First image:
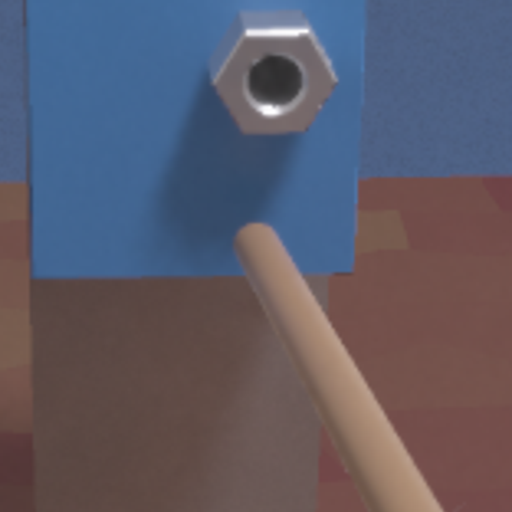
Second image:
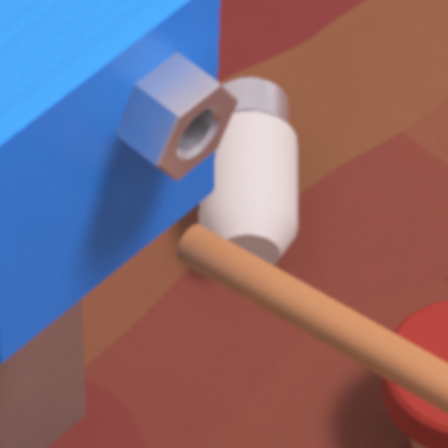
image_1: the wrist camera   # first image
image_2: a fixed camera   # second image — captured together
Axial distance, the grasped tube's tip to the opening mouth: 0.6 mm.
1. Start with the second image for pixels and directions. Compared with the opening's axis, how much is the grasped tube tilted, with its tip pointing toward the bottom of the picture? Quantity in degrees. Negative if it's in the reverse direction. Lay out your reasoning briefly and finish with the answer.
Tip at (189, 243)
30 mm back along its center line: (336, 325)
If it were straight, that would be at (325, 348)
The difference has a component of 25.0 px toward the top of the picture
At about 6.31 px/mm, that's 25.0 / 6.31 = 4.0 mm
Its rear end leans asin(4.0 / 30) = 8° that way, so its tip points toward the bottom of the picture
Answer: 8

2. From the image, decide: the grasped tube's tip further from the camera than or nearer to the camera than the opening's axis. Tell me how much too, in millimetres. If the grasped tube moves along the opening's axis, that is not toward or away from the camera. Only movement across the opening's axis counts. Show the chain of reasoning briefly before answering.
The second image: tip at (189, 243), opening at (198, 133)
The first image: tip at (255, 244), opening at (275, 83)
Let g be the gap along the axis, d the offset away from the second image's camera, and s the offset downward in the second image
s ≈ 14.7 mm
In the second image it looks 9.6 mm out along the axis: 0.9 g + 0.43 d - 0.01 s = 9.6
In the first image it looks 22.4 mm out along the axis: 0.36 g + 0.91 d + 0.21 s = 22.4
Solving: g = 0.9 mm, d = 20.9 mm
Answer: Further, 20.9 mm

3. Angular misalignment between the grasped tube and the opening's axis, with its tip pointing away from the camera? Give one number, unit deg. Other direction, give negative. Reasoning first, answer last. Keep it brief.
If it were straight, the grasped tube would be seen about 66° from end-on
It's seen about 63° from end-on
Its rear end leans 66 - 63 = 3° nearer to the camera, so its tip points further from the camera
Answer: 3

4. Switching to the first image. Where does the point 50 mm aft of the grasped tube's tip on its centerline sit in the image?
(327, 373)

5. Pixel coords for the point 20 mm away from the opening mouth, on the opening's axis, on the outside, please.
(290, 135)

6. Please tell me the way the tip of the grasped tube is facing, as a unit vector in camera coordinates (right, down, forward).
[-0.11, -0.20, 0.97]

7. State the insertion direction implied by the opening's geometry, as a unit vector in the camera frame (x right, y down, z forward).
[-0.02, -0.31, 0.95]

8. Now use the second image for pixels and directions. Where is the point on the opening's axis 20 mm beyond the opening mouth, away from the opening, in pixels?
(293, 204)

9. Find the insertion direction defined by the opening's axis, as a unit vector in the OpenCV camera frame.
[-0.70, -0.58, 0.42]

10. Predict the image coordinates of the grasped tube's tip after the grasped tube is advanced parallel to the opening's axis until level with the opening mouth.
(187, 240)

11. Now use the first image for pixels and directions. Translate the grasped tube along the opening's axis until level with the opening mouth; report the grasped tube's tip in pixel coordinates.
(255, 242)
